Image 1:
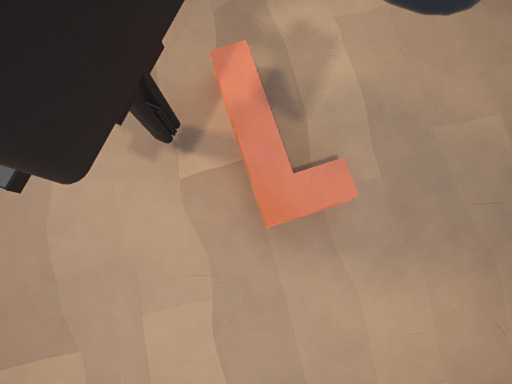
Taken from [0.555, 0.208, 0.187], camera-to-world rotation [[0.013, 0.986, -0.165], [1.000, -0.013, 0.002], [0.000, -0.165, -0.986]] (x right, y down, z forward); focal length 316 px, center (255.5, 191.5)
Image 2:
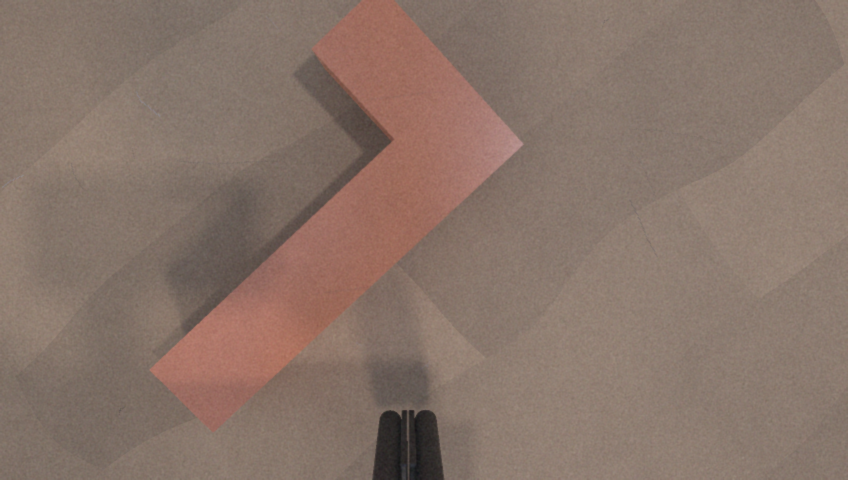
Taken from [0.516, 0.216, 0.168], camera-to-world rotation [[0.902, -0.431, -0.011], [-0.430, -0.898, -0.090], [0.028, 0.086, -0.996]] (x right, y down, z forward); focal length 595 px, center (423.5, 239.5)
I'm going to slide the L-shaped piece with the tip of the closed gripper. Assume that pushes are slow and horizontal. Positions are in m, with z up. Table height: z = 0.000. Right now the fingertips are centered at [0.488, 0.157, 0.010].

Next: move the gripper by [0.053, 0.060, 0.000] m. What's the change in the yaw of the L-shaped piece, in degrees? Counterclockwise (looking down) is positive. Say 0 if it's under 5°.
10
